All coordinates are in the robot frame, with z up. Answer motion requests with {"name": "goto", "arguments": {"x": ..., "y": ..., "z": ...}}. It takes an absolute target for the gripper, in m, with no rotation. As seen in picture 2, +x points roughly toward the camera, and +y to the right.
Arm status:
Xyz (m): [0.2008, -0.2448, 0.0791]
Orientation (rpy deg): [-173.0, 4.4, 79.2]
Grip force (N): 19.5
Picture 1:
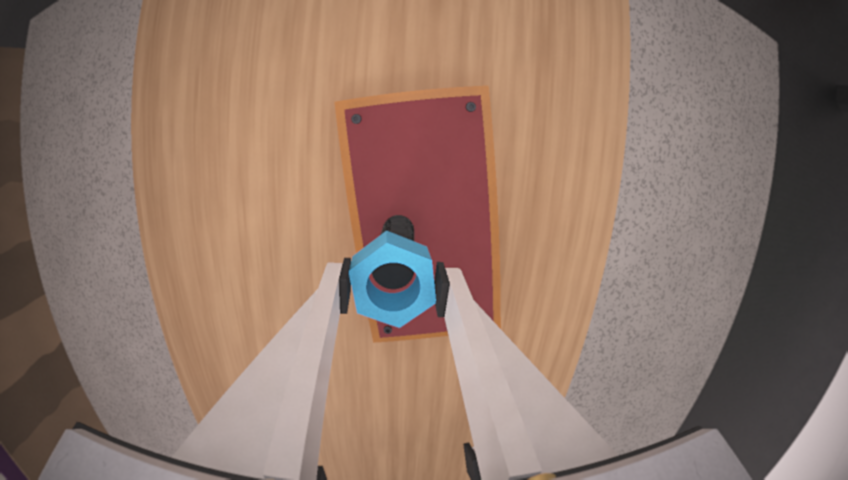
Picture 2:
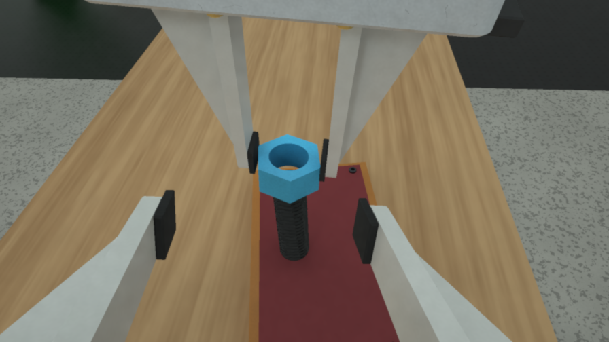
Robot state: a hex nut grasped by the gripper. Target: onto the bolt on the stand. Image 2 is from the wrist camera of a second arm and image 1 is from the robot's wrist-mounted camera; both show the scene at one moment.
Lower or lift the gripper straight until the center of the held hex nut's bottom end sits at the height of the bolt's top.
{"name": "goto", "arguments": {"x": 0.2008, "y": -0.2448, "z": 0.0780}}
